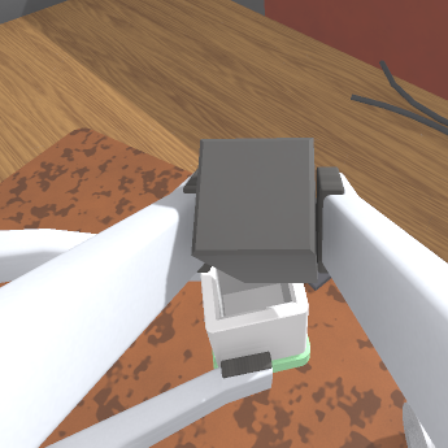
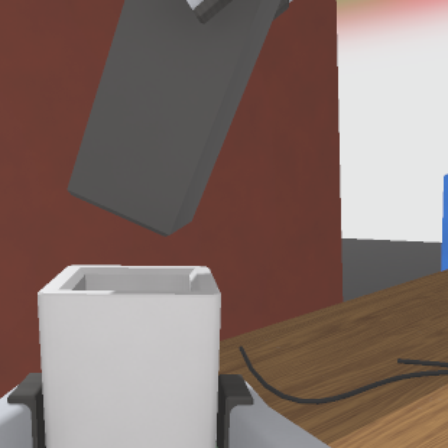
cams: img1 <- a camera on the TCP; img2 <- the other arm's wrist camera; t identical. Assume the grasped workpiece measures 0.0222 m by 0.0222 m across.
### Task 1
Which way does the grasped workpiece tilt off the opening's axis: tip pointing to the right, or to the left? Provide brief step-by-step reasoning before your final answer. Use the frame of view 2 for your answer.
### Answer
Tip at [133, 210]
30 mm back along its center line: [185, 64]
If it were straight, that would be at [131, 56]
The difference has a component of 52.5 px to the right
At about 5.11 px/mm, that's 52.5 / 5.11 = 10.3 mm
Its tail end leans asin(10.3 / 30) = 20° that way, so its tip points to the left
=> left
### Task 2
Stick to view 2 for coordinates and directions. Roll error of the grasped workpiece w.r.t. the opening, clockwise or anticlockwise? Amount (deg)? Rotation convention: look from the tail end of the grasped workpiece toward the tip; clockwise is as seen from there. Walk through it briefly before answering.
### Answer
Across its tip, its midline runs from [90, 191] to [176, 229]
Matched to the opening, that would run from [87, 192] to [177, 227]
So it's rolled about 13° clockwise
=> clockwise, 13 degrees
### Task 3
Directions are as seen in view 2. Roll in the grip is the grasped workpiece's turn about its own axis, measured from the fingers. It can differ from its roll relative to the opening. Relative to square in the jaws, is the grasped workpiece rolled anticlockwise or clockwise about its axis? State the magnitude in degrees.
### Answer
anticlockwise, 1 degree
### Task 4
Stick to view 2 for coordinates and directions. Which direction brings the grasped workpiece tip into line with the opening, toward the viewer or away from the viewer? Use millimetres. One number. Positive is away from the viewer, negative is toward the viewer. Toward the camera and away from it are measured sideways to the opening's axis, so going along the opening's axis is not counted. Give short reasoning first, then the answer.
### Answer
View 2: tip at [133, 210], opening at [134, 277]
View 1: tip at [281, 246], opening at [250, 274]
Let g be the gap along the axis, d the offset away from view 2's camera, and s the offset to the right in view 2
s ≈ -0.1 mm
In view 2 it looks 14.3 mm out along the axis: 0.98 g + 0.18 d = 14.3
In view 1 it looks 10.7 mm across the axis (right is positive): 1.0 d + 0.1 s = 10.7
Solving: g = 12.6 mm, d = 10.7 mm
=> -10.7
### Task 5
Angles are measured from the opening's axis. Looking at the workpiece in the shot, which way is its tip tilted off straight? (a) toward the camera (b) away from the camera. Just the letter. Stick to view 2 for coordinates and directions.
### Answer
b
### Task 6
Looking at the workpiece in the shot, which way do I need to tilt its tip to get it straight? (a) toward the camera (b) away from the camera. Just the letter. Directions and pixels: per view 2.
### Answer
a
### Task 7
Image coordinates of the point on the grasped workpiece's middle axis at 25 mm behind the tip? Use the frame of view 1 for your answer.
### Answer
[274, 233]
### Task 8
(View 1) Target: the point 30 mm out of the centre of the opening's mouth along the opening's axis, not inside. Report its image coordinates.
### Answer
[244, 224]
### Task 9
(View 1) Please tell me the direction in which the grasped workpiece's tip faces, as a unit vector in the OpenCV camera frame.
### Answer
[0.04, 0.38, 0.92]
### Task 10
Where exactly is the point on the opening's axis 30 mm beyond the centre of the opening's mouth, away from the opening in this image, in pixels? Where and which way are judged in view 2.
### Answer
[132, 118]
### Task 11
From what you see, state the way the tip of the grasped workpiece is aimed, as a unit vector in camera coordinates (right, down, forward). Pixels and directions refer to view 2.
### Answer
[-0.36, 0.86, 0.37]
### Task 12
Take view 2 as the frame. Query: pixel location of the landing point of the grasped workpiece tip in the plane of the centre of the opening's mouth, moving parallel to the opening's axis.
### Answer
[133, 269]
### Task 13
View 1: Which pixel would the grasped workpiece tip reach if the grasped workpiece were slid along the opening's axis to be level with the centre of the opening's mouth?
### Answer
[282, 265]
